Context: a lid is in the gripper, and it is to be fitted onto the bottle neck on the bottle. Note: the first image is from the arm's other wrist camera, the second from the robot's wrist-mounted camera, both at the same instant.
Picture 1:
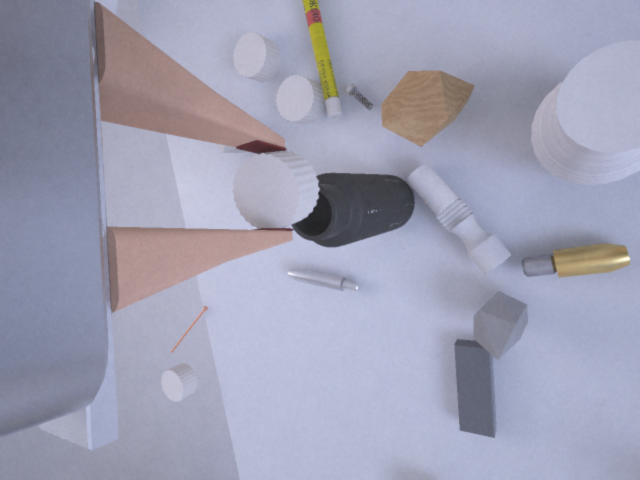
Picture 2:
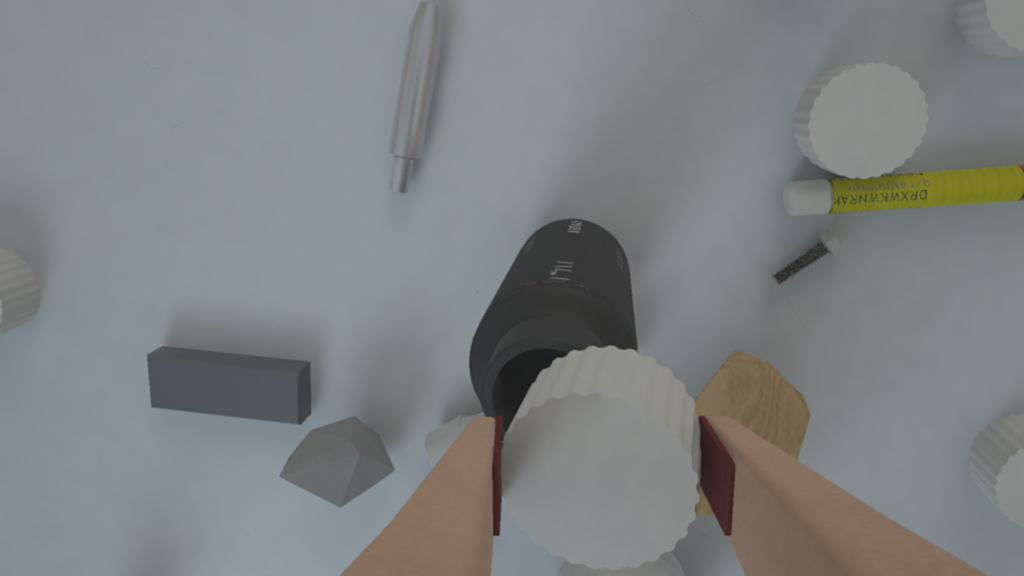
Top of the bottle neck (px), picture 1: x=311, y=213
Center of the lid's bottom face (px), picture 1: x=286, y=187
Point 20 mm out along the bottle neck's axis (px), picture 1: x=282, y=216
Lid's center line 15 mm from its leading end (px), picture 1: x=265, y=193
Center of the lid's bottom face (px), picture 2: x=609, y=427
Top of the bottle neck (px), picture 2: x=545, y=399
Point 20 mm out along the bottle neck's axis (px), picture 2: x=534, y=456
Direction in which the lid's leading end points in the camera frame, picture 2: [0.25, -0.31, 0.92]
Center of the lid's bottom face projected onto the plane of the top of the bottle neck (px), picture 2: x=610, y=394
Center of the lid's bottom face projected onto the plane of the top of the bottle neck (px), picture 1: x=304, y=186

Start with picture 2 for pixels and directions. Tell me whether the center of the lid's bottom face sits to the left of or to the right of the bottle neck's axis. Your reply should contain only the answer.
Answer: Right

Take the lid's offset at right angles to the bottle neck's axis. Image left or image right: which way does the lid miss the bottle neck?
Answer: Image right

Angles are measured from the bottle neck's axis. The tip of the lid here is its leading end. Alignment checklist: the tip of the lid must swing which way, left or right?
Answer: left

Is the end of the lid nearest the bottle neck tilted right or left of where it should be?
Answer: right

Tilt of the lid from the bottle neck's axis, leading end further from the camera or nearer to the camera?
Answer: Nearer

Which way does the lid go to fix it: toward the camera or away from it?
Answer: Away from the camera, 2.4 mm.

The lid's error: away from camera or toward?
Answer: Toward the camera.

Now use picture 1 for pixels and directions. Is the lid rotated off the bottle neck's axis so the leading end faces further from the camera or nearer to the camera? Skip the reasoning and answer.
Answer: Further
